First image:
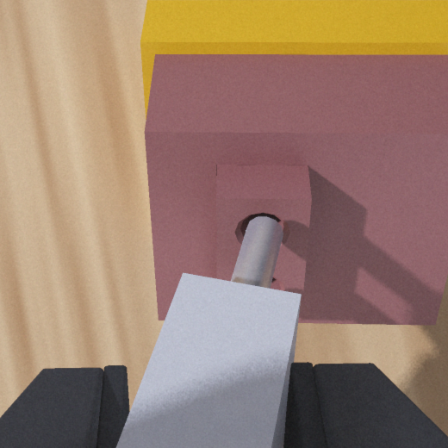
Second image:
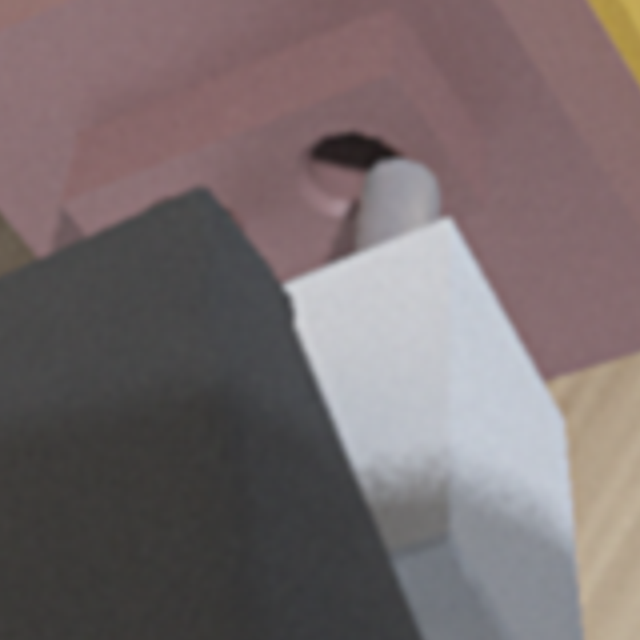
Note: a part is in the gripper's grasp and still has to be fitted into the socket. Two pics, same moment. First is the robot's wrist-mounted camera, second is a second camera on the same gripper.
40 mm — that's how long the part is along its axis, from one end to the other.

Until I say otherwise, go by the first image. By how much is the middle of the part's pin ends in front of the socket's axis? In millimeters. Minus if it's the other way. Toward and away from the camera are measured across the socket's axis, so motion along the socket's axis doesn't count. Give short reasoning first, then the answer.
The first image: tip at (262, 266), socket at (261, 263)
The second image: tip at (312, 230), socket at (270, 206)
Let g be the gap along the axis, d the offset away from the first image's camera, and s the offset to the right in the first image
s ≈ 0.1 mm
In the first image it looks 0.4 mm out along the axis: 0.74 g + 0.68 d = 0.4
In the second image it looks 2.7 mm across the axis (right is positive): -0.78 d + 0.62 s = 2.7
Solving: g = 3.6 mm, d = -3.4 mm
Answer: +3.4
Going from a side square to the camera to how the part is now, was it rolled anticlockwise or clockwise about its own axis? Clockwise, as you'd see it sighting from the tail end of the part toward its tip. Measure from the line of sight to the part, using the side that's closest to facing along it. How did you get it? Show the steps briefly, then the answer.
Across its tip, its midline runs from (245, 263) to (279, 269)
Square to the camera, that would run from (246, 261) to (278, 270)
So it's rolled about 8° anticlockwise
Answer: anticlockwise
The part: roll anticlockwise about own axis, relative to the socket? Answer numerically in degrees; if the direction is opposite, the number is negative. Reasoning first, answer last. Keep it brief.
Across its tip, its midline runs from (245, 263) to (279, 269)
Matched to the socket, that would run from (245, 263) to (279, 268)
So it's rolled about 1° clockwise
Answer: -1
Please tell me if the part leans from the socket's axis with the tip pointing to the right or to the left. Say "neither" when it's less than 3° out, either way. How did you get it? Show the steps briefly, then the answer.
Tip at (262, 266)
20 mm back along its center line: (231, 382)
If it were straight, that would be at (267, 398)
The difference has a component of 34.8 px to the left
At about 8.83 px/mm, that's 34.8 / 8.83 = 3.9 mm
Its tail end leans asin(3.9 / 20) = 11° that way, so its tip points to the right
Answer: right
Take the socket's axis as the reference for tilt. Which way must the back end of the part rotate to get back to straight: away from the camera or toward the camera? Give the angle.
Away from the camera, 7°
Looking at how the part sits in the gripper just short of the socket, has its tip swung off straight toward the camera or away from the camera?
Its tip has swung 7° away from the camera.
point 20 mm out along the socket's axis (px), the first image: (265, 387)
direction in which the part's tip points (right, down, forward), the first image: [0.24, -0.51, 0.83]
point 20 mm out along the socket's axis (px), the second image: (241, 465)
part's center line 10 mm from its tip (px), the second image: (300, 324)
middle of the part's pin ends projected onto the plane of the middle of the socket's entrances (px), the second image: (316, 189)
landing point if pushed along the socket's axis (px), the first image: (261, 246)
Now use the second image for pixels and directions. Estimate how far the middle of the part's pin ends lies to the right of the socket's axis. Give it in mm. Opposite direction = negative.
+2.8
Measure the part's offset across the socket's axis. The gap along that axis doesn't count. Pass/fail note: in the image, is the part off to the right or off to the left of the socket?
Off to the right
